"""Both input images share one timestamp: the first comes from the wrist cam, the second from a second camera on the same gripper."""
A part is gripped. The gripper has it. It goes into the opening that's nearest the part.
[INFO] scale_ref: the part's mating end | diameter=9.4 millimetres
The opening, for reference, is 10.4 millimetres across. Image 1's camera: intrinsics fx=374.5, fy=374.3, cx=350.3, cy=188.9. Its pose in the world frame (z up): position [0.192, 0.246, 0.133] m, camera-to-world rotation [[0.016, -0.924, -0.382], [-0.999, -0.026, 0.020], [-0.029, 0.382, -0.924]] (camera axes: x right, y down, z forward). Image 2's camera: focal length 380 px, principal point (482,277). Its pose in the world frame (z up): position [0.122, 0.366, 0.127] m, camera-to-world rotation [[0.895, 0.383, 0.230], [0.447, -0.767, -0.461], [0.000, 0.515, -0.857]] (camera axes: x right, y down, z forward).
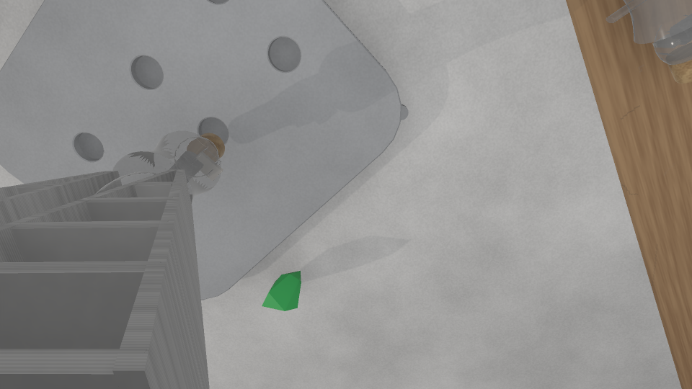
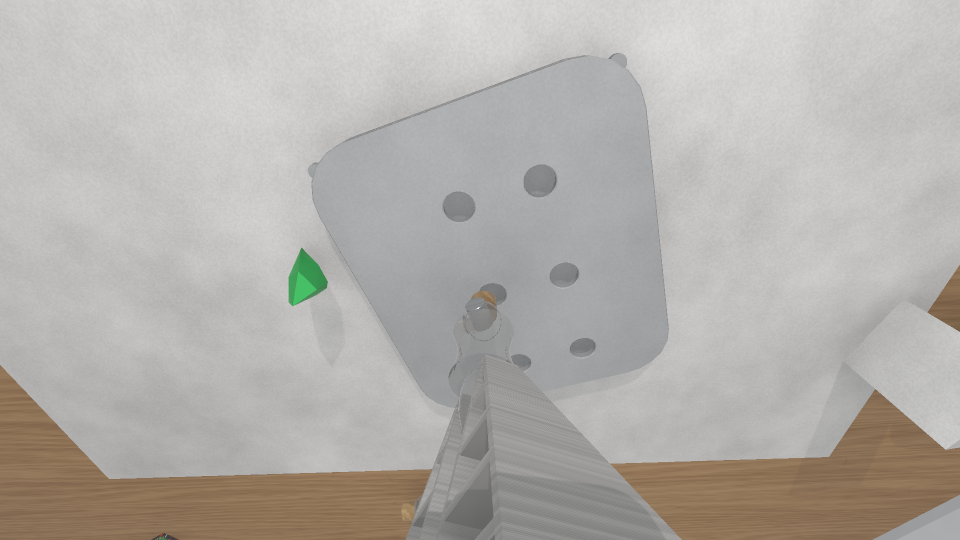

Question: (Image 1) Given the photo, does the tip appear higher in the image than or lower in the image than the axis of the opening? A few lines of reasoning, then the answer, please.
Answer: Tip at (211,146), opening at (213,132)
Gap along the axis ≈ 4.8 mm
Pushed straight in, it lands at (216,142)
Its miss has a component of 9.9 px down in the image
Scale that way ≈ 2.85 px/mm
Offset = 9.9 / 2.85 = 3.5 mm
Answer: Lower
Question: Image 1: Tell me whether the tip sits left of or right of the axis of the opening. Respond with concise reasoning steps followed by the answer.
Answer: Tip at (211,146), opening at (213,132)
Gap along the axis ≈ 4.8 mm
Pushed straight in, it lands at (216,142)
Its miss has a component of 2.0 px right
Scale that way ≈ 2.86 px/mm
Offset = 2.0 / 2.86 = 0.7 mm
Answer: Right
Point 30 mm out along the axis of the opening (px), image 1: (172,159)
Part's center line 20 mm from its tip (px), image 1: (185,165)
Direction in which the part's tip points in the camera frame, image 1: [0.03, -0.38, 0.92]
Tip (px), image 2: (483,301)
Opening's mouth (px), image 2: (492,295)
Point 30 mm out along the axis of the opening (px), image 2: (494,349)
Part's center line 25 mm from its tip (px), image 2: (483,347)
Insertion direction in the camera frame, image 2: [0.00, -0.51, 0.86]
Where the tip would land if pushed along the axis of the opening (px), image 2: (483,293)
